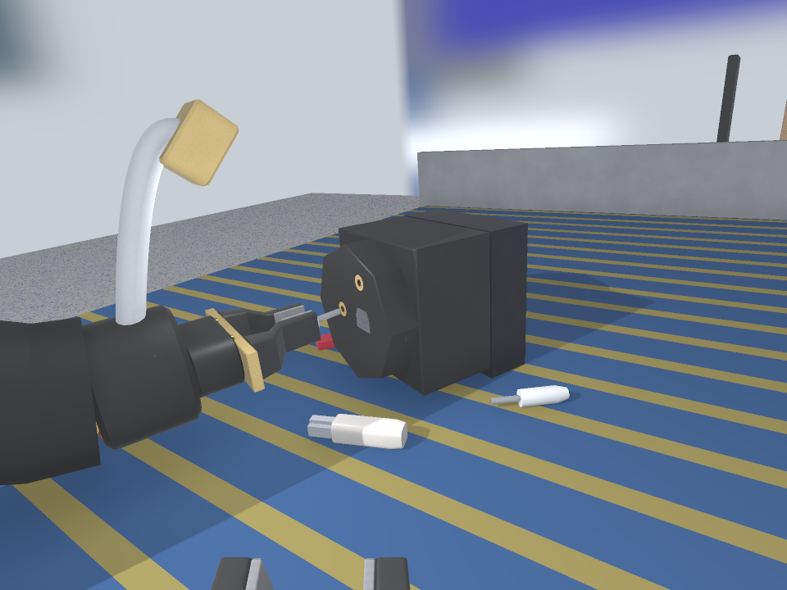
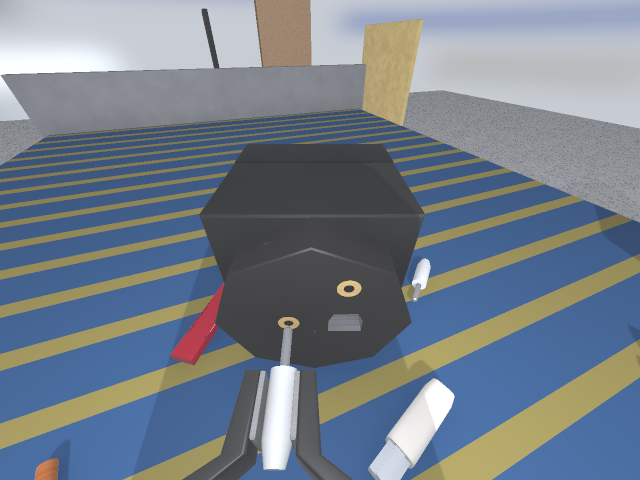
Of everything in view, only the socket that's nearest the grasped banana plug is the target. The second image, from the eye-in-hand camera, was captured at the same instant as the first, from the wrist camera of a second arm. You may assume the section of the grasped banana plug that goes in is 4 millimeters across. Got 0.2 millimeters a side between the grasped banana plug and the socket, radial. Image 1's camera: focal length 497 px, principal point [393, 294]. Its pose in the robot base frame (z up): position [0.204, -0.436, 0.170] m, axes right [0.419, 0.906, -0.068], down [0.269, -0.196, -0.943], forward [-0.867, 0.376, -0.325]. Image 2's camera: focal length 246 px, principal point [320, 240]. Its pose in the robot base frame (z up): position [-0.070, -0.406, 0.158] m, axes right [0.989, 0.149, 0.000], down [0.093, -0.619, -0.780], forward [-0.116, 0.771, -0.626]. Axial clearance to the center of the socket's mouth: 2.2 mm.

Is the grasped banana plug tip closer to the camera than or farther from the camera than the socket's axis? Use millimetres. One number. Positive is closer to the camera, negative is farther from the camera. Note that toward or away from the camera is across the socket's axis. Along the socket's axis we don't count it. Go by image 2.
-0.9

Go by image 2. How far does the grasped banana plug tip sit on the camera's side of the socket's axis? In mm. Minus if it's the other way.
-0.9
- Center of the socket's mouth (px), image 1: [342, 309]
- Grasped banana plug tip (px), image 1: [339, 311]
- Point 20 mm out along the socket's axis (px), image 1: [315, 316]
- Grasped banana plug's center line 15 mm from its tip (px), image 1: [319, 318]
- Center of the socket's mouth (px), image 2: [288, 323]
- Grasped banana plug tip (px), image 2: [288, 328]
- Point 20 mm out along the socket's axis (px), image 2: [284, 367]
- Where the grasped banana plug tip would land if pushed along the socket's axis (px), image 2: [288, 324]
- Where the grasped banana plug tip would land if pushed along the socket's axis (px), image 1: [342, 310]
